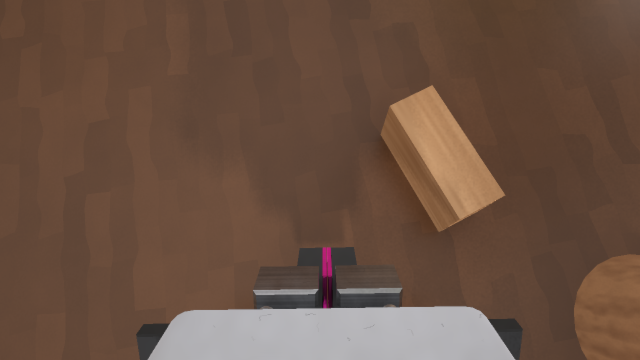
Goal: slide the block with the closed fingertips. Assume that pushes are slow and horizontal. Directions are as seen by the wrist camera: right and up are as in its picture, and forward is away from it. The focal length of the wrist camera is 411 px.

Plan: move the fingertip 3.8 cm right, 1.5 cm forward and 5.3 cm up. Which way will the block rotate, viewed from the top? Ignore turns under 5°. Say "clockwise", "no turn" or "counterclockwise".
clockwise

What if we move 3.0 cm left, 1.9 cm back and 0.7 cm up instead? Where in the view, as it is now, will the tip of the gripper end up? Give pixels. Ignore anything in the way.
(241, 261)

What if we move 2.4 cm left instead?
(266, 269)

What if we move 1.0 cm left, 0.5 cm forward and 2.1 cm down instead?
(301, 318)

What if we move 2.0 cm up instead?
(327, 219)
